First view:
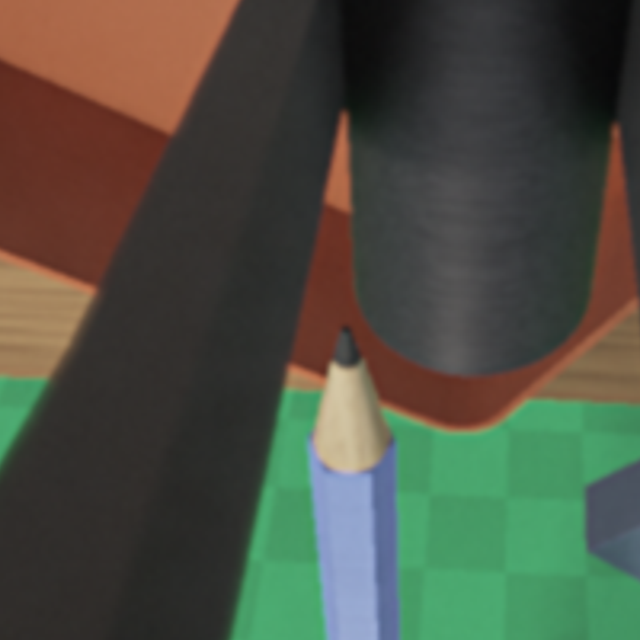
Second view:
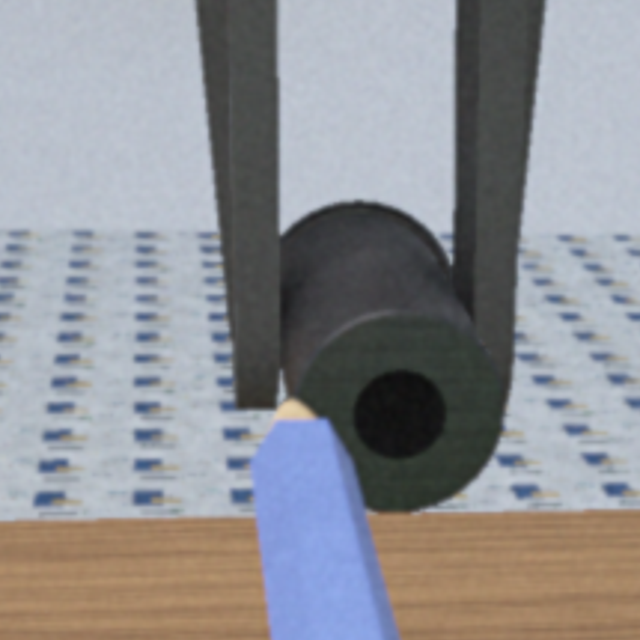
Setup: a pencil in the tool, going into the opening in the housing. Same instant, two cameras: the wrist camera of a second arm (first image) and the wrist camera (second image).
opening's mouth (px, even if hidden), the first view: (473, 277)
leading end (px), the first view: (345, 329)
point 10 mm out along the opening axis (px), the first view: (470, 342)
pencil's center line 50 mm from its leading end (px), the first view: (360, 588)
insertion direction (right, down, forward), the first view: [0.03, -0.76, -0.64]
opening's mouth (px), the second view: (399, 415)
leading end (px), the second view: (288, 399)
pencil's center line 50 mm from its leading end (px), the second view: (330, 608)
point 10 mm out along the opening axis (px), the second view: (411, 447)
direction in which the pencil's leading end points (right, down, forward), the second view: [-0.16, -0.39, 0.91]
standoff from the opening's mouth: 4.6 mm
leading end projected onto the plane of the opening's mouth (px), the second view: (285, 385)
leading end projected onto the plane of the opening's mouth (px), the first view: (344, 298)
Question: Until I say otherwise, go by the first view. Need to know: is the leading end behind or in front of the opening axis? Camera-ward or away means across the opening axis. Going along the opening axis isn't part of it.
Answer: in front
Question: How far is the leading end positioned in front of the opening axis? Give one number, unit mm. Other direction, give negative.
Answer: +2.2
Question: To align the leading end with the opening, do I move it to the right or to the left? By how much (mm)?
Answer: right, 11.9 mm
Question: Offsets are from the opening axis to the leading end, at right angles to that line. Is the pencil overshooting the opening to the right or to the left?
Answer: left
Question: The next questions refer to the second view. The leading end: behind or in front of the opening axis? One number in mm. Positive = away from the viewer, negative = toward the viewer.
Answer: -6.3
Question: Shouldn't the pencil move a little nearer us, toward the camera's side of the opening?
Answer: No
